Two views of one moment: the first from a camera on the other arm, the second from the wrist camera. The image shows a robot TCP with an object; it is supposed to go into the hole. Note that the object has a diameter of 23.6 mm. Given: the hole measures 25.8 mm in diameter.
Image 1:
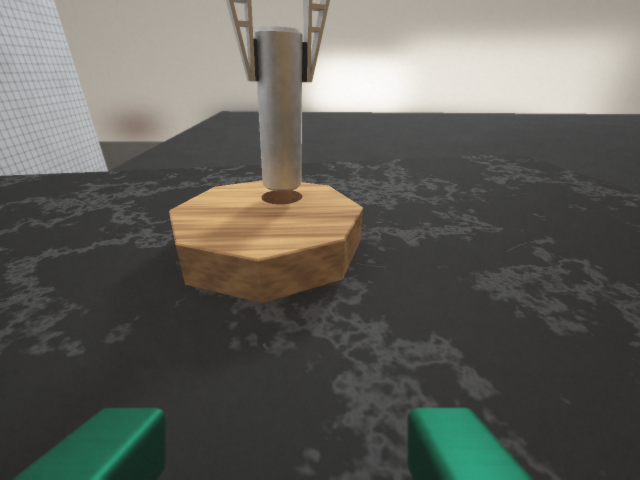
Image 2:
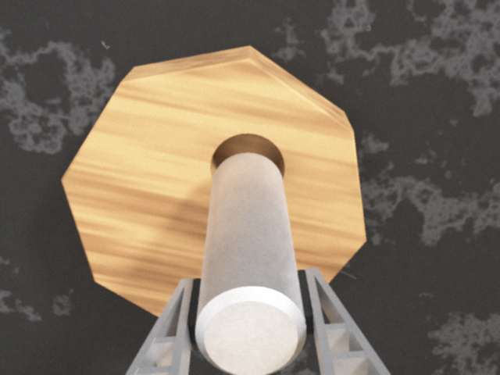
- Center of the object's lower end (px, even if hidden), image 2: [247, 183]
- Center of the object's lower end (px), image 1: [282, 186]
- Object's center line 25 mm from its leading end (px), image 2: [248, 217]
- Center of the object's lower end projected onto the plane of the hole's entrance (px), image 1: [282, 197]
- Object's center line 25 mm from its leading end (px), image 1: [281, 144]
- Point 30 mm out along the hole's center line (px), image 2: [246, 206]
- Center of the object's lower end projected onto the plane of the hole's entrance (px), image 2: [247, 174]
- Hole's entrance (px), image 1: [281, 196]
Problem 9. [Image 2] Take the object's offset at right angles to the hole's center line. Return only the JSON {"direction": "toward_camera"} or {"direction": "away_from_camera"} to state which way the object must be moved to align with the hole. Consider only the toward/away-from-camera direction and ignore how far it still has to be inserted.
{"direction": "toward_camera"}
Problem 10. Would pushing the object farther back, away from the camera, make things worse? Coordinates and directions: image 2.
Yes
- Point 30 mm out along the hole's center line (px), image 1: [279, 148]
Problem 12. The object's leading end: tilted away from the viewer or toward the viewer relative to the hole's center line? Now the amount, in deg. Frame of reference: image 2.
0 degrees
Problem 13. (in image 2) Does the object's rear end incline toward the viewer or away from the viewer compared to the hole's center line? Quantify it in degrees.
0 degrees
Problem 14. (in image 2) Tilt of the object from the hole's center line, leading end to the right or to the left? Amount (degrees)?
1 degree left
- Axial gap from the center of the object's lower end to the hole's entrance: 7.6 mm
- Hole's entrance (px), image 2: [247, 168]
